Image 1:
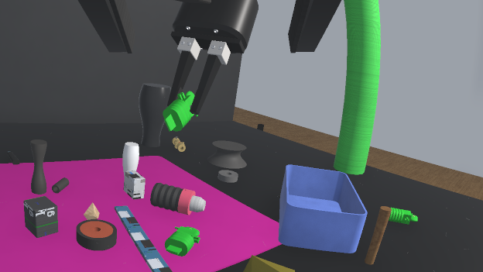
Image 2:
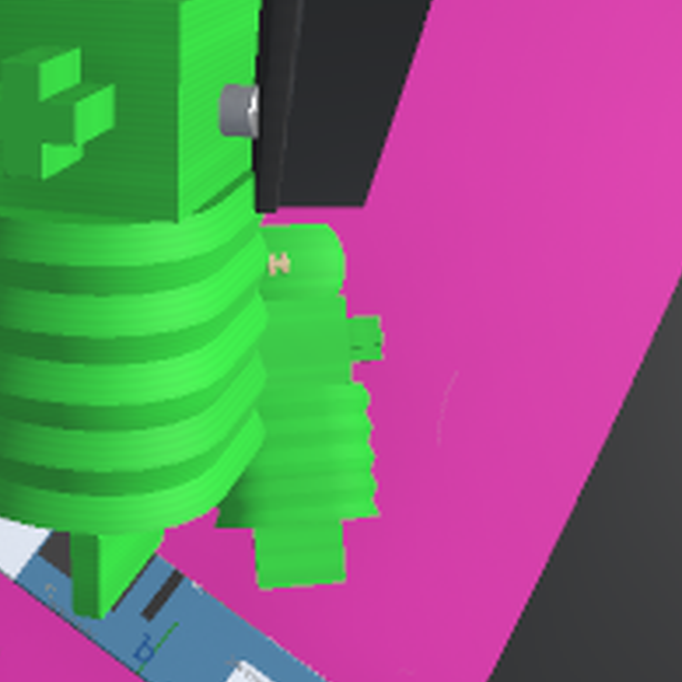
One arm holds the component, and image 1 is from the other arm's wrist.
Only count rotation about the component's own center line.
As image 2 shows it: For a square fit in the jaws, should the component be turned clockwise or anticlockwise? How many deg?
19.7 degrees anticlockwise

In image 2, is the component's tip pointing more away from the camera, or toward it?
Away

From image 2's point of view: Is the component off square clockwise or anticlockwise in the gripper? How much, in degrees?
19.7 degrees clockwise

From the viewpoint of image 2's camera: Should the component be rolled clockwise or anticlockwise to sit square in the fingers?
Anticlockwise

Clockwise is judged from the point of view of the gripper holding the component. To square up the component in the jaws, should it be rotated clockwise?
No
